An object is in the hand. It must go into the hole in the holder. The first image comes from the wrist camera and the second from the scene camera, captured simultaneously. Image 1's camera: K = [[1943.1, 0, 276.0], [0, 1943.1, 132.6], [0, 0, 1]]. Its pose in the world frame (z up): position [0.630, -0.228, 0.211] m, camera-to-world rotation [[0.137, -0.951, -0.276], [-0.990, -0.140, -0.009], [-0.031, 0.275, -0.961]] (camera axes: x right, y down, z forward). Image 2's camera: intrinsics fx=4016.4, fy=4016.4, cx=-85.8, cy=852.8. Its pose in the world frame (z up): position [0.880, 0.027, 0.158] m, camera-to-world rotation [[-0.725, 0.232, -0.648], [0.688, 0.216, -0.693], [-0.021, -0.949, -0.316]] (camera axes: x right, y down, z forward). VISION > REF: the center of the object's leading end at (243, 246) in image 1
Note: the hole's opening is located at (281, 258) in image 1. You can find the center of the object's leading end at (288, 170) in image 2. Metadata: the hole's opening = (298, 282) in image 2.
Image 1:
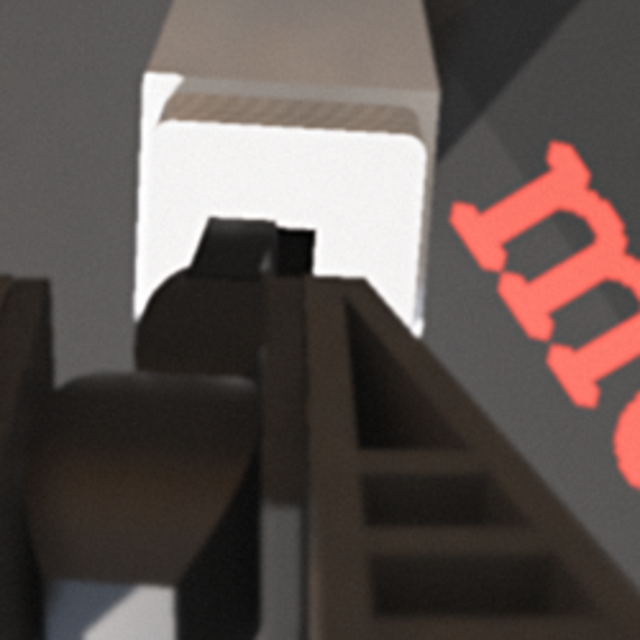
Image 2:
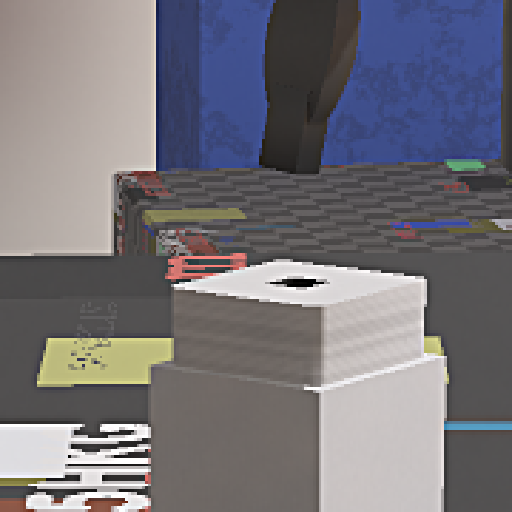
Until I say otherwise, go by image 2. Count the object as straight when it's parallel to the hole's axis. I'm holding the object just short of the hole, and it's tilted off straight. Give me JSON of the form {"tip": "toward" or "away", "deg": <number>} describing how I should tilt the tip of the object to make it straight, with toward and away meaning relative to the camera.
{"tip": "away", "deg": 3}
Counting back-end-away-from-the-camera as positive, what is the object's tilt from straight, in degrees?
3 degrees
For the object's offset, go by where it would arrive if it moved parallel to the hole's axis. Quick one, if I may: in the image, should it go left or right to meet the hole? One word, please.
right
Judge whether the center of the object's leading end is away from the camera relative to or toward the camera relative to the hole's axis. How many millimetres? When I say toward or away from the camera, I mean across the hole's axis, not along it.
toward, 5.2 mm
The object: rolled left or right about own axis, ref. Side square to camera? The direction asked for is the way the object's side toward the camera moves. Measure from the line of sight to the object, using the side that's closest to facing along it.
left
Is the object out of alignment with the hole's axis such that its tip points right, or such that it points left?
left
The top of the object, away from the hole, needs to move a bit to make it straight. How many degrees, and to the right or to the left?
10° to the left
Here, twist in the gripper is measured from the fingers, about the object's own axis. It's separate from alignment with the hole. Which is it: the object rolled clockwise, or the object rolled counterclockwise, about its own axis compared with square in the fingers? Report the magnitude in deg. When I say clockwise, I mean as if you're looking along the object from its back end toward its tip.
counterclockwise, 1°
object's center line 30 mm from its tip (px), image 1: (145, 535)
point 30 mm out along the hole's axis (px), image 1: (265, 448)
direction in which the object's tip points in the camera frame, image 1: [0.14, -0.40, 0.90]
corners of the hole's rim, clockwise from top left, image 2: (265, 283), (293, 276), (331, 281), (303, 288)
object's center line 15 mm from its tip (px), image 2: (316, 12)
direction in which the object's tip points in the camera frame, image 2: [-0.15, 0.95, 0.27]
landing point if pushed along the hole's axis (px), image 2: (287, 292)
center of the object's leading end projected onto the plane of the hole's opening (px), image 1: (251, 188)
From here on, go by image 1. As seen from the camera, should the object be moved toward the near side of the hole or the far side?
far
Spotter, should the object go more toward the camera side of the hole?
No
